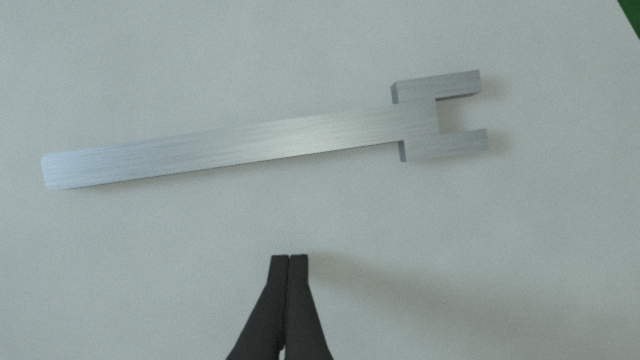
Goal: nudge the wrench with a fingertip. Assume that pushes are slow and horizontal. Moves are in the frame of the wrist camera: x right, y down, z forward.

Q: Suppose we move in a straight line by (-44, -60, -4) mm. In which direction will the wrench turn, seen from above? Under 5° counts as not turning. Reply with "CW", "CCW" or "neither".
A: CW

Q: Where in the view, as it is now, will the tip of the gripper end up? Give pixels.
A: (180, 115)

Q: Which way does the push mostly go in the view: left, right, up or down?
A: up

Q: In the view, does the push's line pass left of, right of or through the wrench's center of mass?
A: Left of it
